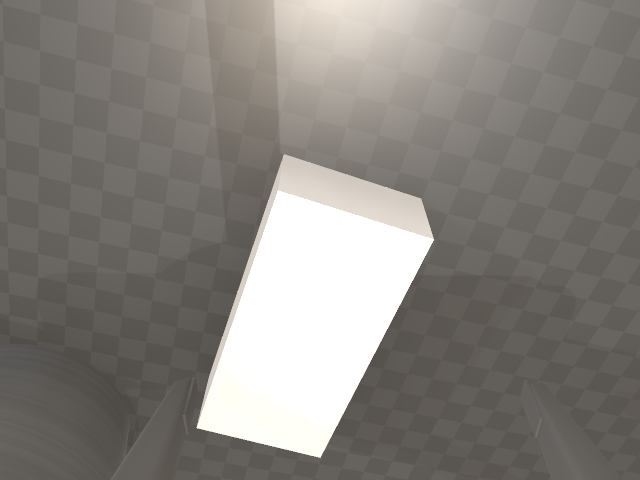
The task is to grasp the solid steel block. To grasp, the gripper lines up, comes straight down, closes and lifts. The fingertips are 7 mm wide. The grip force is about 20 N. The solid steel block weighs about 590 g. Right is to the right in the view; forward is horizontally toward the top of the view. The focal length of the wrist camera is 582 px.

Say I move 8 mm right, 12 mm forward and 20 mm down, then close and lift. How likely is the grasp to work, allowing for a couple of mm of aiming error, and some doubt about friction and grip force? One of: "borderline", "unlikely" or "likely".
borderline
